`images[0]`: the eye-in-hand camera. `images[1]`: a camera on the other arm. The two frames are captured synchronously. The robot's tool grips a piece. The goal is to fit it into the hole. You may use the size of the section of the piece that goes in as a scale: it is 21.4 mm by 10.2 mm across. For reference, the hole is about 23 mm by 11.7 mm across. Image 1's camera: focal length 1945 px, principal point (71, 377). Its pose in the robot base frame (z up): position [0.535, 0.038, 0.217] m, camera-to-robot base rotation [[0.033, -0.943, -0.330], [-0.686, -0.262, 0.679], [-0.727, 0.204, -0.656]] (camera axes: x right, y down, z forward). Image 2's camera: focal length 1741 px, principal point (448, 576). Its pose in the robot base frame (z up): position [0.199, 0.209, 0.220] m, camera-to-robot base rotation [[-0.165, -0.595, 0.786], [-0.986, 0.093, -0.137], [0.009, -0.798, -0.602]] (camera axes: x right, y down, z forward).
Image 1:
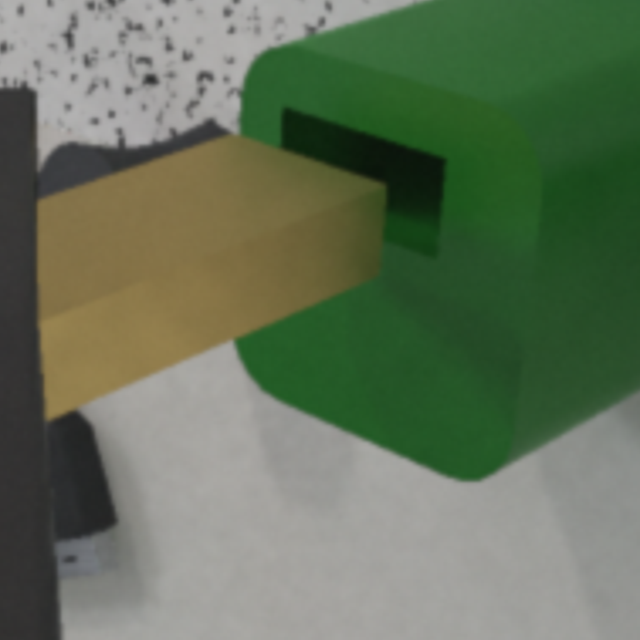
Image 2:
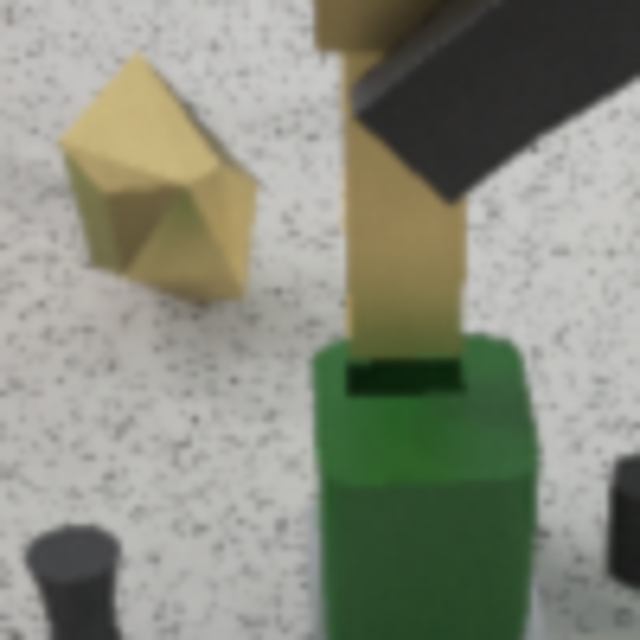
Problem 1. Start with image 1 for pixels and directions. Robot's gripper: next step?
It's lined up and straight, so guide it straight in.
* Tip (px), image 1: (304, 202)
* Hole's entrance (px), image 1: (357, 181)
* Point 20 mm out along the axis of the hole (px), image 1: (234, 228)
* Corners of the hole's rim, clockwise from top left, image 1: (282, 105), (446, 158), (437, 260), (277, 201)
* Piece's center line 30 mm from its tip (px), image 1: (103, 280)
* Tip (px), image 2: (404, 340)
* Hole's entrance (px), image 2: (404, 377)
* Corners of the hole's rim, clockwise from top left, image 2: (343, 361), (461, 356), (467, 393), (346, 398)
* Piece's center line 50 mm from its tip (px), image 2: (404, 99)
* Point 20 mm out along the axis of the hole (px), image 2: (405, 290)
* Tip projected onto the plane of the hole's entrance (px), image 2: (404, 377)
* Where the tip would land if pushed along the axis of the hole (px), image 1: (356, 182)
